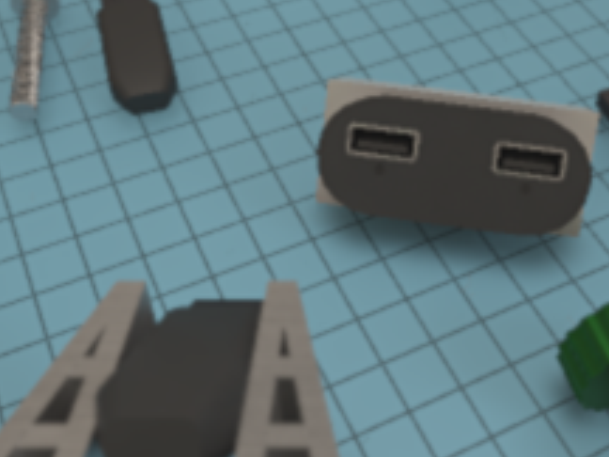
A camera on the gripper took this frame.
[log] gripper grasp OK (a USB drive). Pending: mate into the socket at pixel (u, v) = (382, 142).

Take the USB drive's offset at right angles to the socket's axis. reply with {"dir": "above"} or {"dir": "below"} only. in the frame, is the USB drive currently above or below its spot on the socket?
{"dir": "below"}

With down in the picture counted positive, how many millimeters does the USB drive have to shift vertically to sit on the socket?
-21.1 mm

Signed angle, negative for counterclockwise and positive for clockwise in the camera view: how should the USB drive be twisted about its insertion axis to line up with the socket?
6.9°

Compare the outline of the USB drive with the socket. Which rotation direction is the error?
Counterclockwise

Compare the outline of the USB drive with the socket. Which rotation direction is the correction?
Clockwise

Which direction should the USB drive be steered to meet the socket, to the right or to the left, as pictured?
It should be steered to the right.

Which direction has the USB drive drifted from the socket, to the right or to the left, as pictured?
It has drifted to the left.

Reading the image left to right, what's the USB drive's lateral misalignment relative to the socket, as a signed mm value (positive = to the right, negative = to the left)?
-17.1 mm

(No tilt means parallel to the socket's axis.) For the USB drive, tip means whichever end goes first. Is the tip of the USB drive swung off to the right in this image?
No.

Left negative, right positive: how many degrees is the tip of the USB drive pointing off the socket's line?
-4.8°
